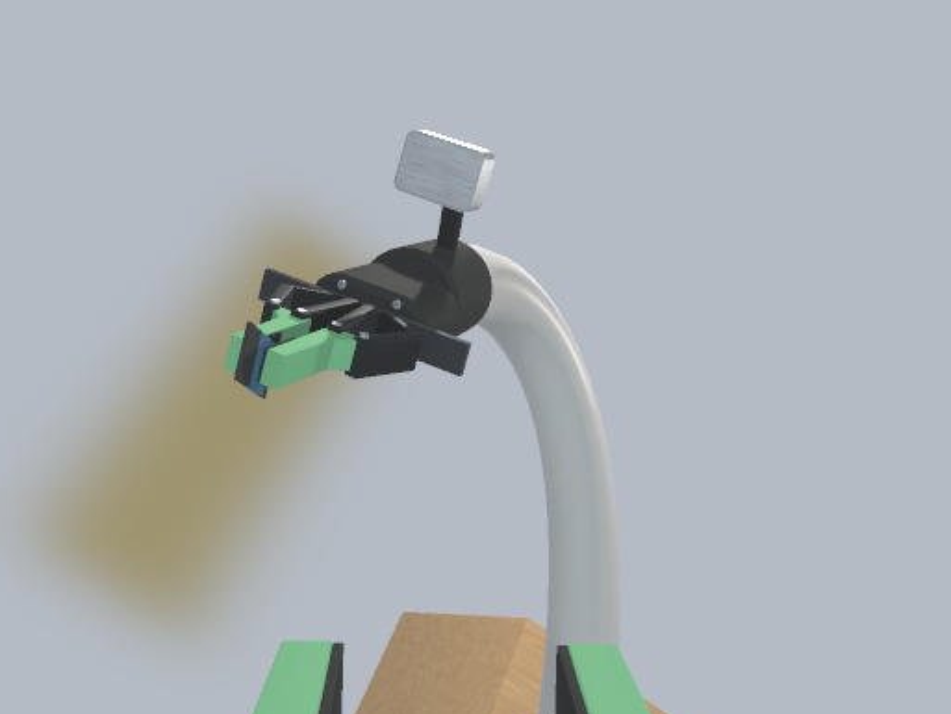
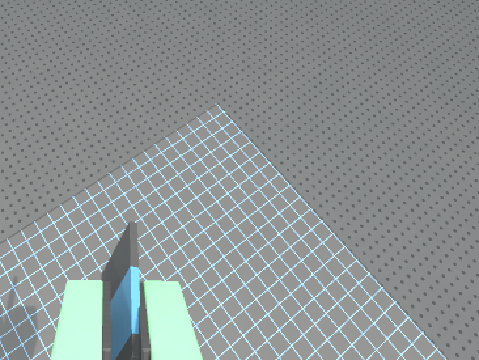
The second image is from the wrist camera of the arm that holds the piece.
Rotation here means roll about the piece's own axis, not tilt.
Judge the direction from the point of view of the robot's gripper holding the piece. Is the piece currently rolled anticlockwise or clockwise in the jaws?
Clockwise

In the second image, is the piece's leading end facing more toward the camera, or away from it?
Away
